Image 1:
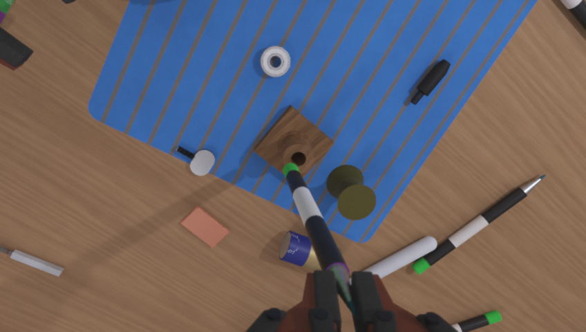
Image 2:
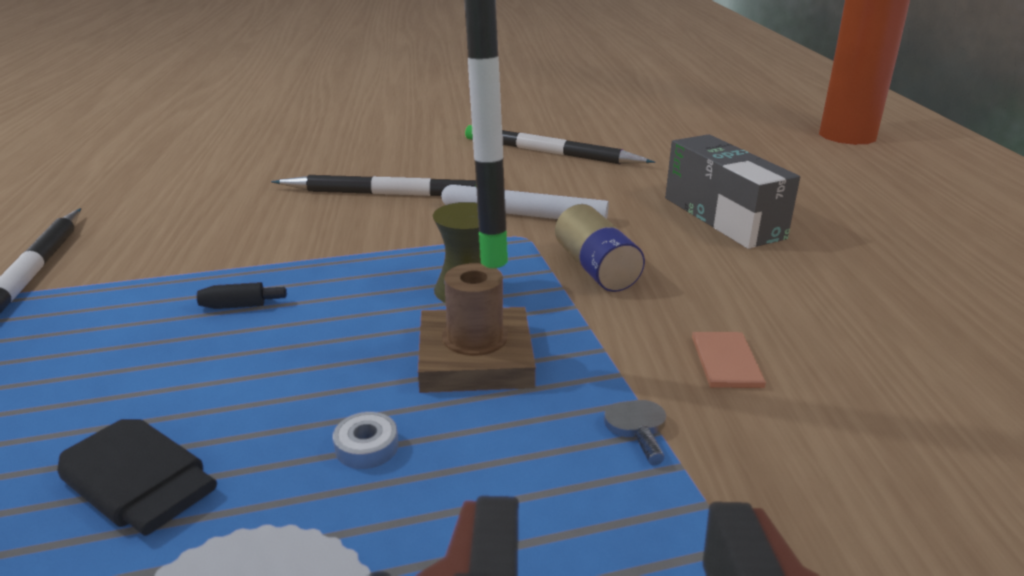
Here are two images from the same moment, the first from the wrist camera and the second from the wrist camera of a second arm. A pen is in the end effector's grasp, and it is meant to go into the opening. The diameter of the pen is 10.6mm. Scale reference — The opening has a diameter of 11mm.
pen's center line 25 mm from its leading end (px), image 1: [296, 183]

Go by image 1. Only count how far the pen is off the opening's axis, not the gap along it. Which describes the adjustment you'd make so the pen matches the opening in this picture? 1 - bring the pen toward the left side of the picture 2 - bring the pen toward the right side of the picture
2
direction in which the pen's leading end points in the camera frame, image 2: [0.04, 0.90, 0.44]

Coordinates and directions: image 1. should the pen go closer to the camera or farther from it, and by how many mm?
closer to the camera, 3.4 mm

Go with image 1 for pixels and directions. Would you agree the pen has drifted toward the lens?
No
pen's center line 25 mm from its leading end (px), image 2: [491, 203]
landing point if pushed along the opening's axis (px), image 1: [289, 166]
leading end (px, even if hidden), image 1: [290, 169]
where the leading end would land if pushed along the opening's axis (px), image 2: [494, 278]
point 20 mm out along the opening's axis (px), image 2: [472, 231]

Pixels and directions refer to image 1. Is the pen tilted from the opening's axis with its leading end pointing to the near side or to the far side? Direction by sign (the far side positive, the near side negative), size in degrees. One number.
-1
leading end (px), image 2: [494, 263]
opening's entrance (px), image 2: [473, 277]
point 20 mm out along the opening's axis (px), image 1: [301, 169]

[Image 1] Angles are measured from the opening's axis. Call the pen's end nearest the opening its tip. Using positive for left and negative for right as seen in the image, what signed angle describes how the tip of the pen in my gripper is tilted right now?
4°

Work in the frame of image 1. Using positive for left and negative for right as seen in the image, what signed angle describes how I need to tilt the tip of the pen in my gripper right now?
-4°
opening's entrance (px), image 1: [298, 159]

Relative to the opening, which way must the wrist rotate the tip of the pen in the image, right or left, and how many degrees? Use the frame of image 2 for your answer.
Left, 3 degrees
